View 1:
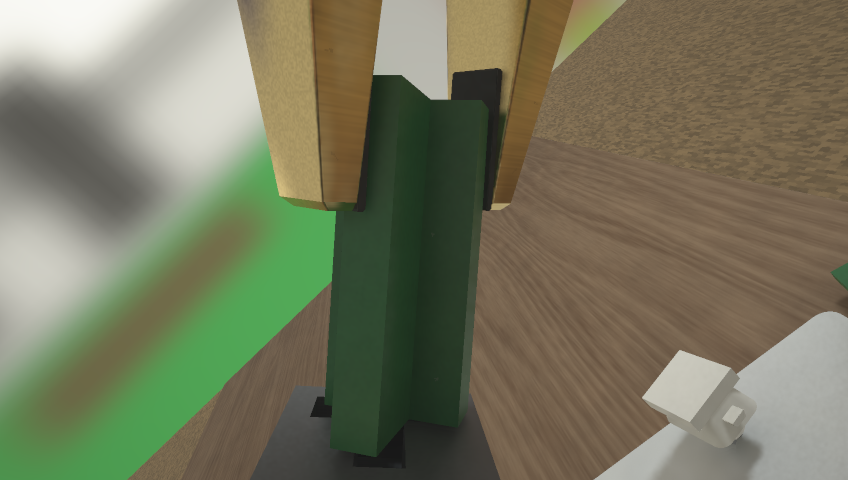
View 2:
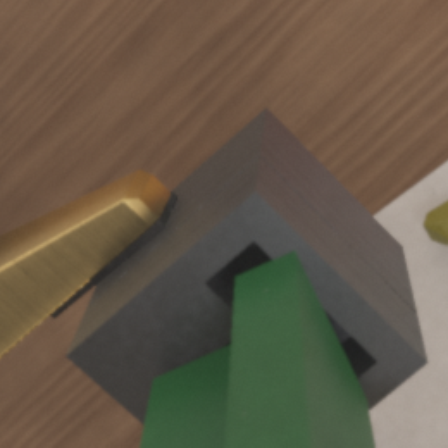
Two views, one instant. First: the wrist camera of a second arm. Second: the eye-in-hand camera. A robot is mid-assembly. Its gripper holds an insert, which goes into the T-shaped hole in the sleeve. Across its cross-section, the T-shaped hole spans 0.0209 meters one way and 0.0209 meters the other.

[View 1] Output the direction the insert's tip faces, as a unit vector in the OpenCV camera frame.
[-0.07, 1.00, 0.05]

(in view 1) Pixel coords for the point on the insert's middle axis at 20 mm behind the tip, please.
[390, 281]

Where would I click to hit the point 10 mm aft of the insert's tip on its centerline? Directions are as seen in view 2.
[247, 415]

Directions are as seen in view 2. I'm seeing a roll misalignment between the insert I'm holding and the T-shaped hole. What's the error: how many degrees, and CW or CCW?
19° CW

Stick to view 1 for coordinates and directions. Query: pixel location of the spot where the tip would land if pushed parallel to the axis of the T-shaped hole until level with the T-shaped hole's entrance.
[381, 428]

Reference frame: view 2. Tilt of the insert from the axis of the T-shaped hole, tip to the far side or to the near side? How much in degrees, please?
far side, 2°

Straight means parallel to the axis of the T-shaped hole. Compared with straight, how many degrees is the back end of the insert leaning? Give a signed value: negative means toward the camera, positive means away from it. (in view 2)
-2°

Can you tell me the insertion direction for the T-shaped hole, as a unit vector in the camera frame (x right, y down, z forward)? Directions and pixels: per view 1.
[-0.07, 0.99, 0.11]

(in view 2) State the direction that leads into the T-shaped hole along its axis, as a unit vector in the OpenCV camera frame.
[-0.06, -0.23, 0.97]

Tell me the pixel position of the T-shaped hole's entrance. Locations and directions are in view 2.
[249, 359]

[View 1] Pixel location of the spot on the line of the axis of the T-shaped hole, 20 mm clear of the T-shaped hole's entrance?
[390, 289]

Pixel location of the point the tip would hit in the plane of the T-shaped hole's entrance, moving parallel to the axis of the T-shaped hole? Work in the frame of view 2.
[249, 359]

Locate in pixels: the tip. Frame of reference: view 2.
[248, 363]

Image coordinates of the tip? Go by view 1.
[381, 423]

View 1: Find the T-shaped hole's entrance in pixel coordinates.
[381, 428]

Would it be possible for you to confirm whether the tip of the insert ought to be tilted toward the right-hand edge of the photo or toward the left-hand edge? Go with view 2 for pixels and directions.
It ought to be tilted toward the right-hand edge.

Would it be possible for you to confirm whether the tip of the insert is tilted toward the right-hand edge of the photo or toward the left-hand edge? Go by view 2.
It is tilted toward the left-hand edge.

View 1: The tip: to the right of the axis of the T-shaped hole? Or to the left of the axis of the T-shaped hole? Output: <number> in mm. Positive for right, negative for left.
-0.1
